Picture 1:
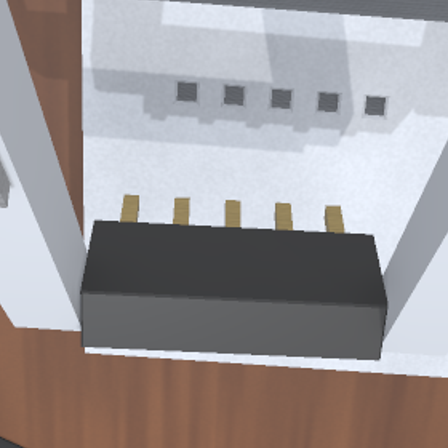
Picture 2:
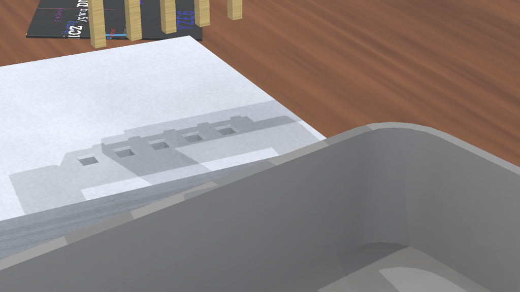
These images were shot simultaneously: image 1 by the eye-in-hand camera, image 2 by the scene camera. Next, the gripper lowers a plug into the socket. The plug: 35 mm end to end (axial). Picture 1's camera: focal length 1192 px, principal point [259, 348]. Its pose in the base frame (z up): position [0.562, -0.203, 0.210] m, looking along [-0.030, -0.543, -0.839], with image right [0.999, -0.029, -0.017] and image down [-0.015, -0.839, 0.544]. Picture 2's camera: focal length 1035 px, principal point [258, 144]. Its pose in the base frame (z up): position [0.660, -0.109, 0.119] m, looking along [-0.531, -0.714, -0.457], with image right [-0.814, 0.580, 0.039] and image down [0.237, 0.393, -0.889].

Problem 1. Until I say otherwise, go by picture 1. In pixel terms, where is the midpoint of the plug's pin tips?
[232, 207]

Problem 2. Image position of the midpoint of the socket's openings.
[281, 100]

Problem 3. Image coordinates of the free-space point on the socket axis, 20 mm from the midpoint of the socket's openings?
[281, 147]

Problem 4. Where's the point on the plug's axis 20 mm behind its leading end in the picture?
[233, 270]

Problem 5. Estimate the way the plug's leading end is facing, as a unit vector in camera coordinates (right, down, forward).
[-0.02, -0.56, 0.83]

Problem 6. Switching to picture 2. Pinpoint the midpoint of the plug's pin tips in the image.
[169, 31]

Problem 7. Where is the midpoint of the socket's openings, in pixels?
[160, 144]

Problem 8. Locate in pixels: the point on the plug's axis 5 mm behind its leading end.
[167, 8]

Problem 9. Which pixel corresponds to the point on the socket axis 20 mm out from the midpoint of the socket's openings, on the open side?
[160, 56]

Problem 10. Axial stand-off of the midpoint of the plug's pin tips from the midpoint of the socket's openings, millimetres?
20.8 mm

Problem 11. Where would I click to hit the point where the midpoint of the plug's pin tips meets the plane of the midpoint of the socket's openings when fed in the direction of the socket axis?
[168, 118]

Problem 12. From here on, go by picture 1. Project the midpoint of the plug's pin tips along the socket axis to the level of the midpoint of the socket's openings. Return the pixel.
[236, 153]

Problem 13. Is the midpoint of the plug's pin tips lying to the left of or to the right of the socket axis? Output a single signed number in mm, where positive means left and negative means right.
7.2

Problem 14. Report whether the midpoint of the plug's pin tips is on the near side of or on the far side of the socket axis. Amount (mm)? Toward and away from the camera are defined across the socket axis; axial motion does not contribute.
10.2 mm to the far side

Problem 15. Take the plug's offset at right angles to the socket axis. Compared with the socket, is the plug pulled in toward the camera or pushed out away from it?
Pushed out

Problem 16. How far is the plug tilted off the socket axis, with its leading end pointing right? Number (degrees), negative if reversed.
-2

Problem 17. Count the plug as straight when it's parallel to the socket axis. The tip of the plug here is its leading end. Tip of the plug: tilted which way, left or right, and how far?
2° to the left

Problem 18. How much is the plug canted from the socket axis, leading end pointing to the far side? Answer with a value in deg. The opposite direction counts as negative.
-1
